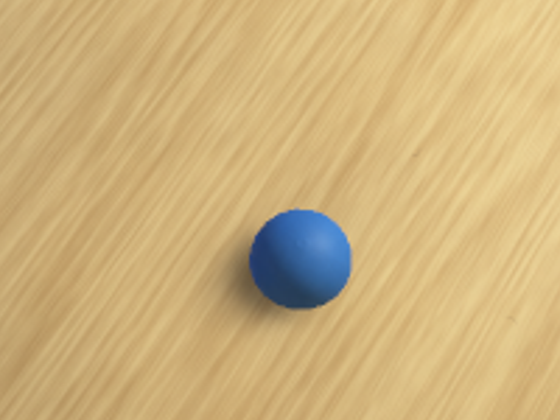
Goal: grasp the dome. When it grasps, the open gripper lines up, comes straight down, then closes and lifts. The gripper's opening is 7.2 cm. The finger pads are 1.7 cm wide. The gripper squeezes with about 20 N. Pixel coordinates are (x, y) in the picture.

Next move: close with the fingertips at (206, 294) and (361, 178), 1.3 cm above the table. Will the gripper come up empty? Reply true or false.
true
